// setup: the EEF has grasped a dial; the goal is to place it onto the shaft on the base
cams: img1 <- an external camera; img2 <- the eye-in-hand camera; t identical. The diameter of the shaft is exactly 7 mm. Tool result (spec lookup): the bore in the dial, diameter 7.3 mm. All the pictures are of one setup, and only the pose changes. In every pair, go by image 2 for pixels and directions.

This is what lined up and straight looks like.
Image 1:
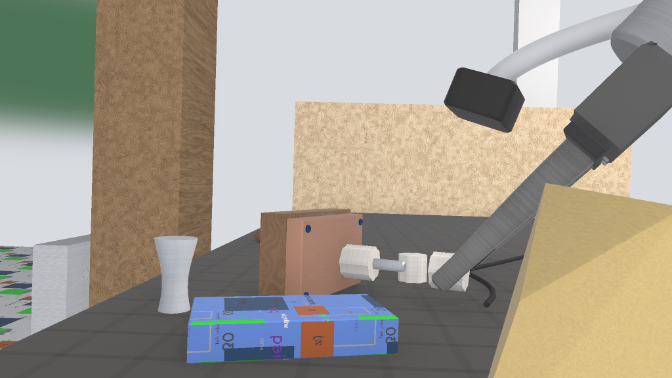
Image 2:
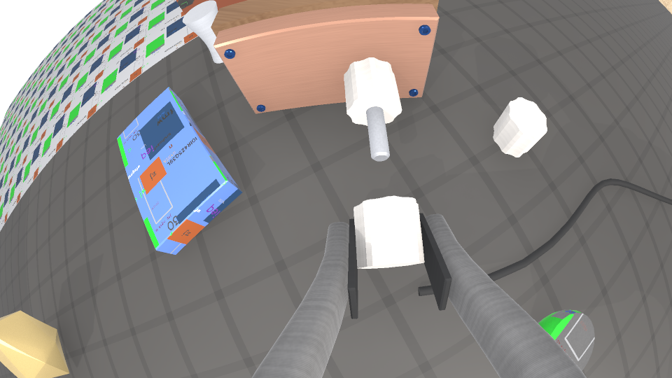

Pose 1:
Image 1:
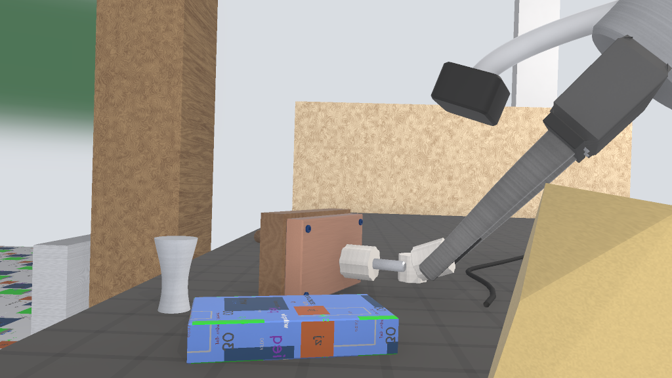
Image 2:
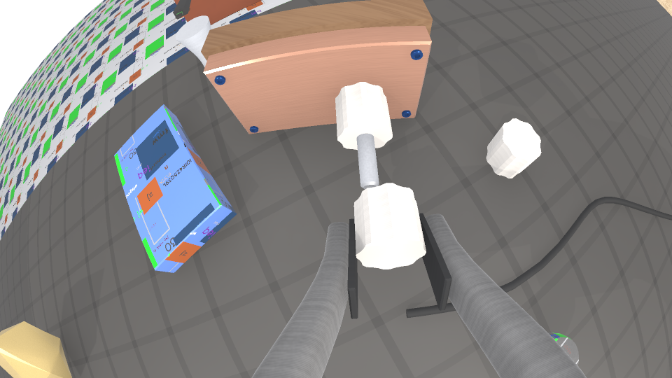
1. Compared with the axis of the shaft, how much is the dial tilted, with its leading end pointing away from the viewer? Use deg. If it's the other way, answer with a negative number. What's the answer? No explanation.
21
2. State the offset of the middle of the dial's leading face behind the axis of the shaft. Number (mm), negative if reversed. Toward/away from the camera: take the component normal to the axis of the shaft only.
-1.6
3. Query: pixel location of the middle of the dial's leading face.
(385, 203)
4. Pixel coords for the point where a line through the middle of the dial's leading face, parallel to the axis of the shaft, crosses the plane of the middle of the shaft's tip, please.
(383, 184)
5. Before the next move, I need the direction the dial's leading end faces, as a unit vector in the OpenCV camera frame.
[0.01, -0.76, 0.65]

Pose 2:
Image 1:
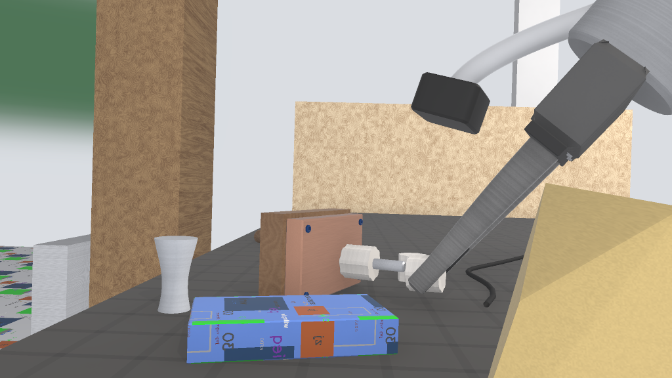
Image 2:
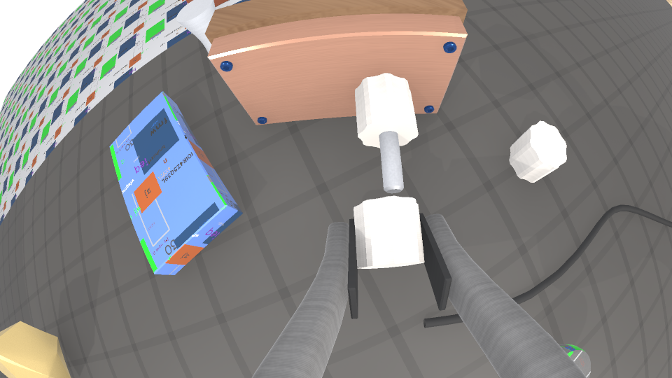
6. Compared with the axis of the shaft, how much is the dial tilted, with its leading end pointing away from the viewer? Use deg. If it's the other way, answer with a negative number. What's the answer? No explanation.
3
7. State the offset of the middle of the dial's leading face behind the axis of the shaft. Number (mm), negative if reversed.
2.5
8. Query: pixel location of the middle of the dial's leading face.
(386, 205)
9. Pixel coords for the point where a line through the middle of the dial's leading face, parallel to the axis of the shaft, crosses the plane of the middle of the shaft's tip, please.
(385, 194)
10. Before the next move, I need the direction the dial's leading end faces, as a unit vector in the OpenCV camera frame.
[-0.04, -0.94, 0.34]

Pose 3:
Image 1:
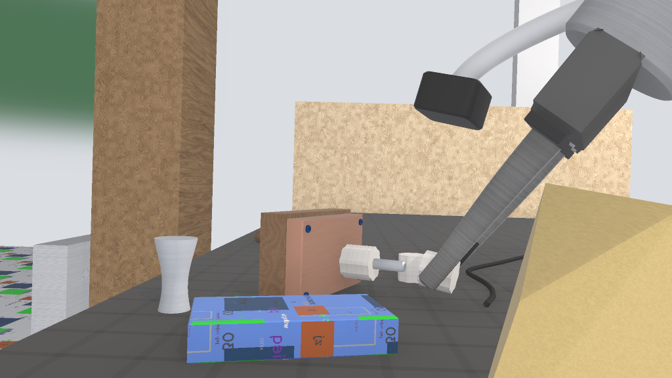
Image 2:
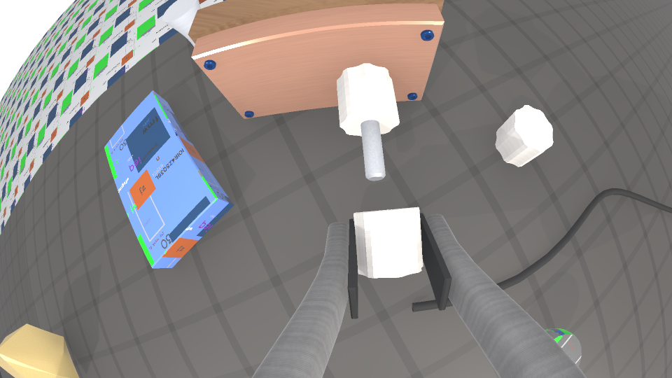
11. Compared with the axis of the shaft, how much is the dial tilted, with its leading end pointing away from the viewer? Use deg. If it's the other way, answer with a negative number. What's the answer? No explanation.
-9
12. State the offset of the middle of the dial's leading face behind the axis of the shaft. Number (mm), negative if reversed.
-0.2
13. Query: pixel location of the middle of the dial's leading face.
(386, 209)
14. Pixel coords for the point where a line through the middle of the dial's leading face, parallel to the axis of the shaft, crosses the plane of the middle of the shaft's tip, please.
(383, 177)
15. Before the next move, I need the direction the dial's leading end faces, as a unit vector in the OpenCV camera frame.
[-0.08, -0.99, 0.09]

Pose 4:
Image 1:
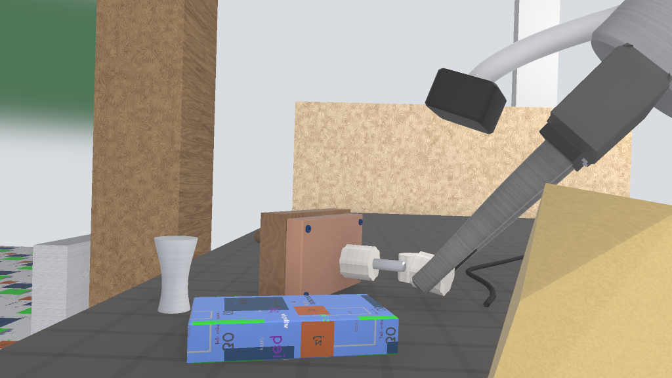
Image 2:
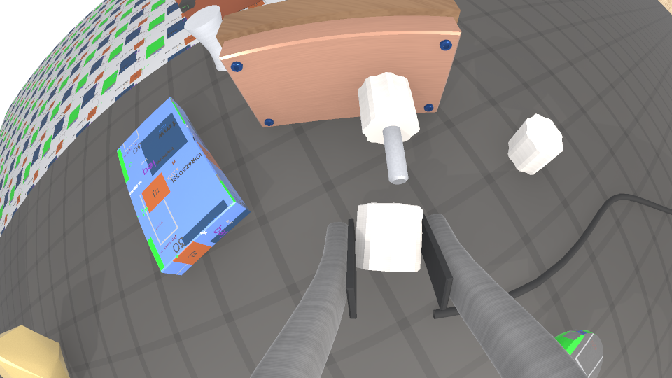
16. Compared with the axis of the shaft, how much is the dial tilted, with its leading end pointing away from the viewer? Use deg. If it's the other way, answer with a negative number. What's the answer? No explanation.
-7
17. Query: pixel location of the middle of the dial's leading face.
(390, 207)
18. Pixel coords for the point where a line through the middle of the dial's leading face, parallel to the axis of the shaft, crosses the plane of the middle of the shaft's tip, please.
(388, 182)
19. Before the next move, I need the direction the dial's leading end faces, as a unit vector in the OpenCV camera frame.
[0.08, -0.98, 0.19]
